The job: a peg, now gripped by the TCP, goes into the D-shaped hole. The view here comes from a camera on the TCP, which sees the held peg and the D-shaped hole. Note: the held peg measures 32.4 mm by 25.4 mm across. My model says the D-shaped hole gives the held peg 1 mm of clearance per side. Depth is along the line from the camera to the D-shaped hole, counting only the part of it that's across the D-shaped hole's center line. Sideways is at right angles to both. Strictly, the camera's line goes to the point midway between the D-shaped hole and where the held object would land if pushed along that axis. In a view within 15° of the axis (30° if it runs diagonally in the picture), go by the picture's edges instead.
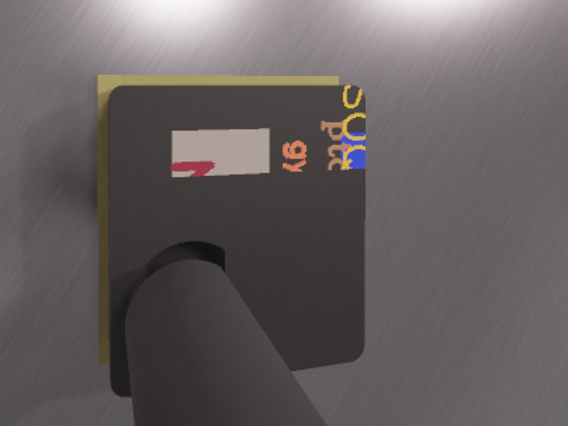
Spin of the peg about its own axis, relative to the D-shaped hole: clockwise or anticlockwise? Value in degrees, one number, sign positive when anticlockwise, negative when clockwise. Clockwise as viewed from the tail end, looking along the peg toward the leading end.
0.0
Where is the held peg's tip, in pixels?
x=187, y=320
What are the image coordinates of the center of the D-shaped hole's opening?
x=190, y=300
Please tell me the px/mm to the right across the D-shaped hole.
3.6
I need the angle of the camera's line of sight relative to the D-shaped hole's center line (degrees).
26.4°
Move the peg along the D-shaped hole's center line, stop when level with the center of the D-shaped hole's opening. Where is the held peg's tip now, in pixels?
x=180, y=303
